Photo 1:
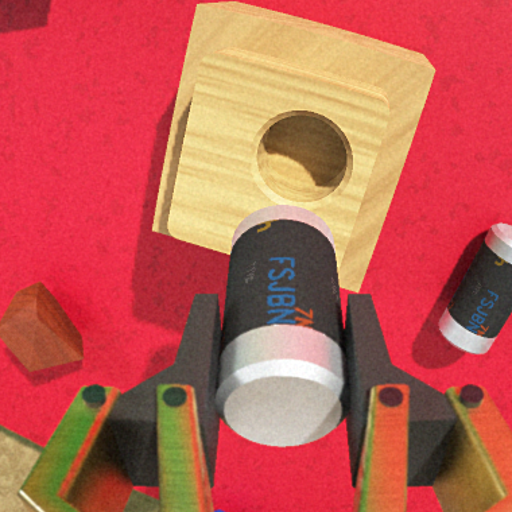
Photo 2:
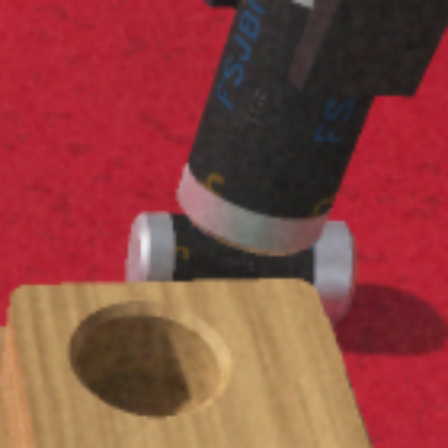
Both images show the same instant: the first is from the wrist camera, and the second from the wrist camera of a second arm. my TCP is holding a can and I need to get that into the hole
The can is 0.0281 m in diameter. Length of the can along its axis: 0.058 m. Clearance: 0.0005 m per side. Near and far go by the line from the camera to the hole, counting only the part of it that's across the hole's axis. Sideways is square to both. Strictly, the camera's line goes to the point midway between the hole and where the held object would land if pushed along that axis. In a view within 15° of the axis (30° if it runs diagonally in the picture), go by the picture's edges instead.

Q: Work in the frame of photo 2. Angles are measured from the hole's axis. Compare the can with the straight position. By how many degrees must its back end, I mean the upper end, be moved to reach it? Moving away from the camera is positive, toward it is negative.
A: -14.3°

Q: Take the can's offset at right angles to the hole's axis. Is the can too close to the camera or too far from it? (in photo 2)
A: Too far

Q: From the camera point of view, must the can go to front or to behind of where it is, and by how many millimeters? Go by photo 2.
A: To front, 7 mm

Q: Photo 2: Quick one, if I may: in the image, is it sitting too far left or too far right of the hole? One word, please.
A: right

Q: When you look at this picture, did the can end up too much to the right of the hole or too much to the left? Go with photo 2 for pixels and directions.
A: right

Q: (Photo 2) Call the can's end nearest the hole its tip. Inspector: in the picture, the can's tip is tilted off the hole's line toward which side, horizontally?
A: Left

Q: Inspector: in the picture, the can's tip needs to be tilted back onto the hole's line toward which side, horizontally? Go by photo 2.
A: Right
